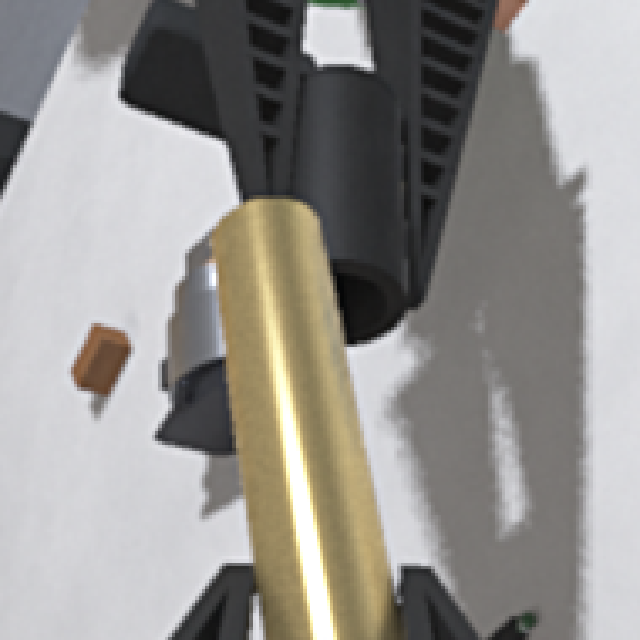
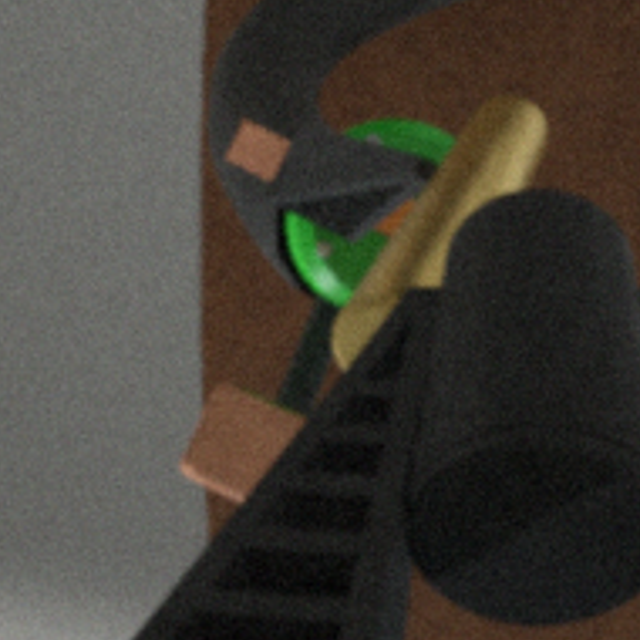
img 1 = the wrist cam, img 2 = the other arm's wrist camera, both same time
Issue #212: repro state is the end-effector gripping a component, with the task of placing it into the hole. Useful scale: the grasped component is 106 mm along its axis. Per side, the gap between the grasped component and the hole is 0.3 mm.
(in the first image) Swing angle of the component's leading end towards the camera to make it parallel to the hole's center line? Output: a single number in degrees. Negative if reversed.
0
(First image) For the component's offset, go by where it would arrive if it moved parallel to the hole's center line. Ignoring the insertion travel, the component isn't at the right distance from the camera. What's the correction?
Move it farther from the camera.
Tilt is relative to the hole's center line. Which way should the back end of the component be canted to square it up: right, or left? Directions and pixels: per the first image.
It should be canted left.
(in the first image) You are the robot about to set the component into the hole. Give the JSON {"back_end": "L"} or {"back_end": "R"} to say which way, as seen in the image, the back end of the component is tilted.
{"back_end": "R"}
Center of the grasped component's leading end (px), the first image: [265, 230]
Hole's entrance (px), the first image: [337, 305]
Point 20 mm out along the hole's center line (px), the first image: [336, 392]
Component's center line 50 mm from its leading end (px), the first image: [307, 487]
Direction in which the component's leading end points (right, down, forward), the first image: [-0.16, -0.74, 0.65]
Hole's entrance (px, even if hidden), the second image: [538, 271]
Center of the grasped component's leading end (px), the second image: [387, 352]
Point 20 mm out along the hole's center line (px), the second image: [538, 208]
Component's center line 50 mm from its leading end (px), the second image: [458, 225]
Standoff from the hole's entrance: 5 mm
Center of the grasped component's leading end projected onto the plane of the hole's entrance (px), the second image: [383, 371]
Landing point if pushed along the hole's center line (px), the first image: [266, 207]
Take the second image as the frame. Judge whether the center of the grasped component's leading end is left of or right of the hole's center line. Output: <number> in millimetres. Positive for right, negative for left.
-21
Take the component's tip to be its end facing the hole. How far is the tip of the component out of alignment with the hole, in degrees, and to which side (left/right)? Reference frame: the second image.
9 degrees, left
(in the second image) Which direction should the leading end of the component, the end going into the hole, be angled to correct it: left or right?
right
